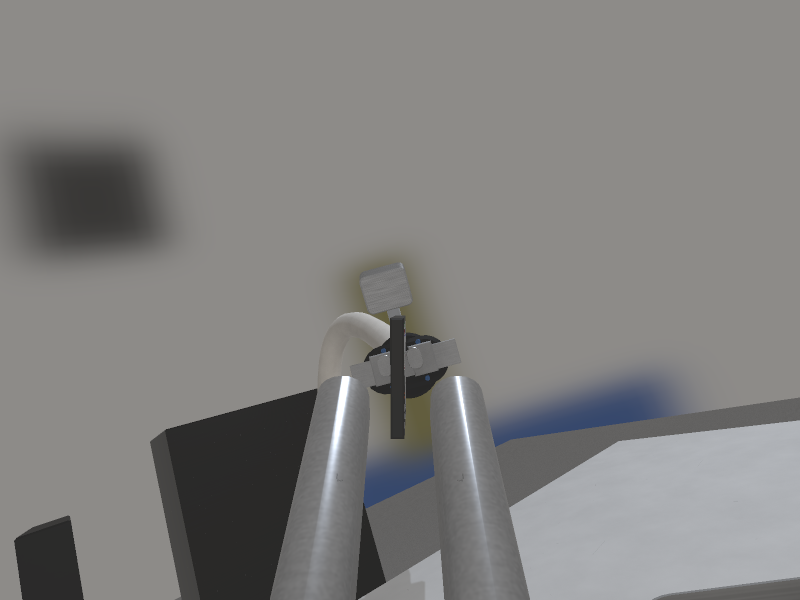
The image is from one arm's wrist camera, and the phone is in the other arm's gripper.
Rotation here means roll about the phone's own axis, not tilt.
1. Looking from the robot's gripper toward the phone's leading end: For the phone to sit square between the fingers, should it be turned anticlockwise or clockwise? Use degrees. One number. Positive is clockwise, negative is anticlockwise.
15
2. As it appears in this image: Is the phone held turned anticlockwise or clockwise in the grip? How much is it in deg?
15 degrees clockwise
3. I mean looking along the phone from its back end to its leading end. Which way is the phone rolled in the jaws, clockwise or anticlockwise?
Anticlockwise
